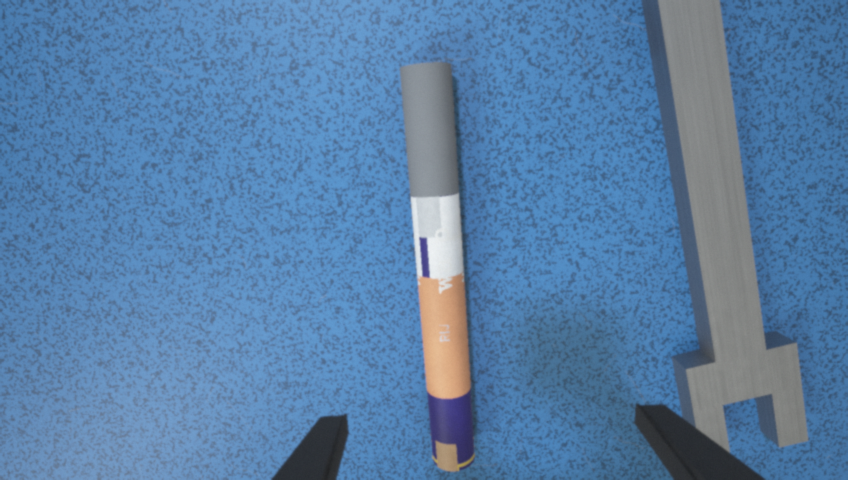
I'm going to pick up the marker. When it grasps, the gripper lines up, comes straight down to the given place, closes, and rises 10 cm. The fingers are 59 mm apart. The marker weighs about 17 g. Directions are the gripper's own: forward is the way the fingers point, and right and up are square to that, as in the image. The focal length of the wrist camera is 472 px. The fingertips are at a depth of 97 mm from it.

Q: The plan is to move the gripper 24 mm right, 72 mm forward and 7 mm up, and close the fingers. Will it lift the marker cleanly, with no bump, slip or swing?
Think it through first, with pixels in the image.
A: Open fingertips: [448, 279] and [618, 272]
Their height above the table: 5 mm
Way in: a finger hits the marker at [441, 283].
Answer: No
